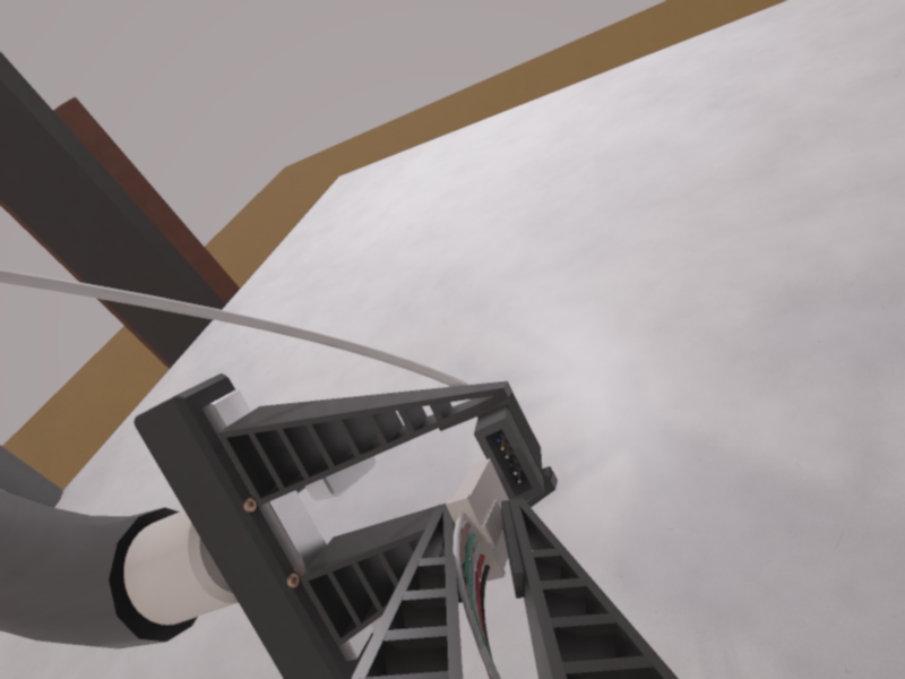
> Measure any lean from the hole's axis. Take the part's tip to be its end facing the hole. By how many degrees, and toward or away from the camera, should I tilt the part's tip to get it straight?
4.7 degrees, away from the camera.
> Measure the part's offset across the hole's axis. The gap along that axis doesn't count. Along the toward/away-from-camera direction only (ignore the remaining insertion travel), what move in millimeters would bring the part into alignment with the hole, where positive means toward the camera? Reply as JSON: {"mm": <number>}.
{"mm": 2.4}
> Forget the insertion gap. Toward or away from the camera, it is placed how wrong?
Too far away from the camera
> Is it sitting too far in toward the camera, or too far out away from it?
Too far out away from it
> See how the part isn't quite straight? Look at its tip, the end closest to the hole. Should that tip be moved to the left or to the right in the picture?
Left
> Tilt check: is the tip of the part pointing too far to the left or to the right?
right
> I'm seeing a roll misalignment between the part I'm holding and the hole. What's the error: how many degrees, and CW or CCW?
2.5° CW
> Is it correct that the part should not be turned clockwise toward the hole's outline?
Yes
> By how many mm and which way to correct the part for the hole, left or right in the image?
2.8 mm right
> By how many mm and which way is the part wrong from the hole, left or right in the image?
2.8 mm left
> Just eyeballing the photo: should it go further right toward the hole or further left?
It should go further right.
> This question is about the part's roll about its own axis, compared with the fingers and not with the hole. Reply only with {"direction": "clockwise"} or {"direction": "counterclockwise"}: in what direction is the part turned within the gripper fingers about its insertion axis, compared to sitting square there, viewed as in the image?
{"direction": "counterclockwise"}
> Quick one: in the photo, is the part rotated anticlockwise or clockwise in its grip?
It's rotated anticlockwise in its grip.
